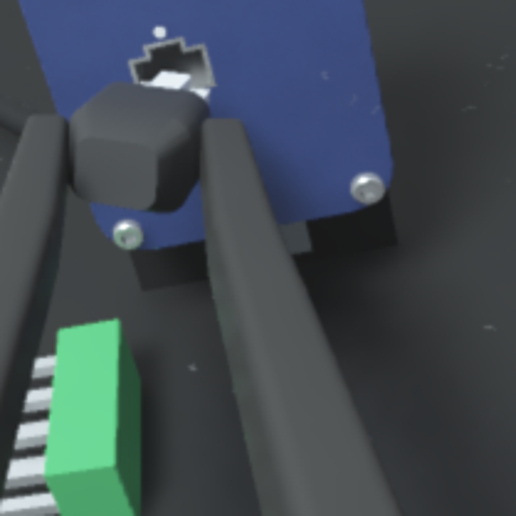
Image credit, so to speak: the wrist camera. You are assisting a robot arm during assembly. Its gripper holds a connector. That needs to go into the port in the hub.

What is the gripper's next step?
Tilt the connector's tail end 14° right and 17° farther from the camera, pivoting on its tip. Turn it 15° counterclockwise, as seen from its tail end. Move the connector 0.0008 m closer to the camera. Then push it straight in.

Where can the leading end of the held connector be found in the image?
[175, 104]

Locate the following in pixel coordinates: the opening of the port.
[172, 73]

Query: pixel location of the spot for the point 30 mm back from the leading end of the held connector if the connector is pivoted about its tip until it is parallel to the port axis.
[181, 217]

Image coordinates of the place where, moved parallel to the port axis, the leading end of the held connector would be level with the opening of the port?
[173, 77]
